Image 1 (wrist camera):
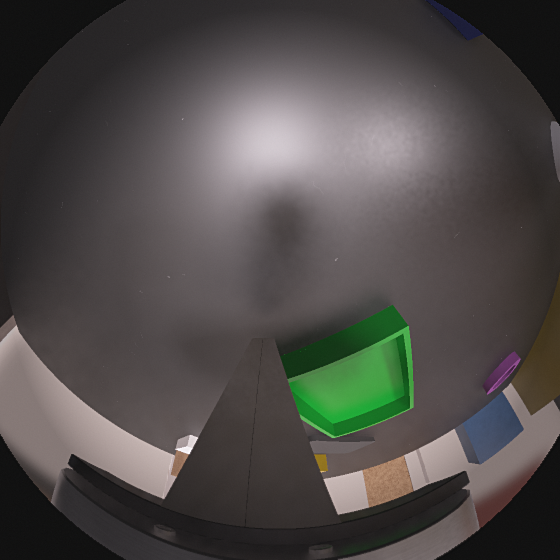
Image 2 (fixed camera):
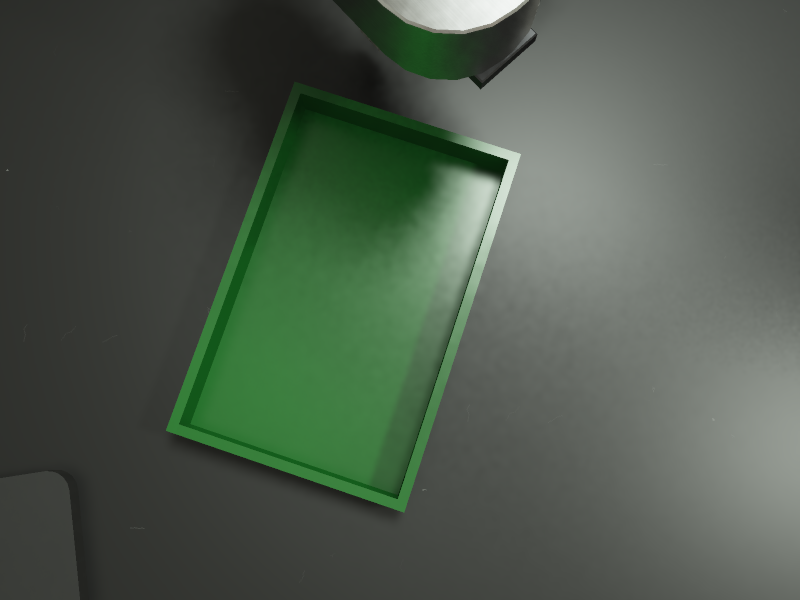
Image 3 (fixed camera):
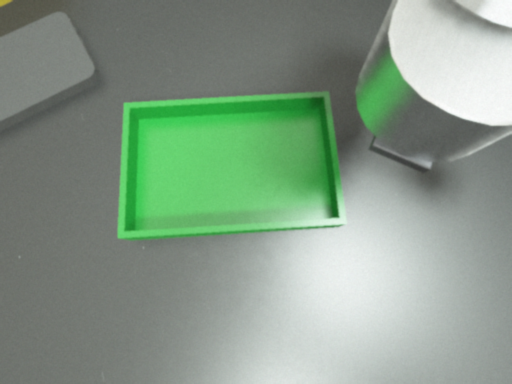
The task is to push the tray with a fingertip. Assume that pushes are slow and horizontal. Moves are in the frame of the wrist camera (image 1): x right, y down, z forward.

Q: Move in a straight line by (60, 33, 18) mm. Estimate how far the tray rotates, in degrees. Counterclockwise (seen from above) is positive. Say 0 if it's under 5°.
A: -11
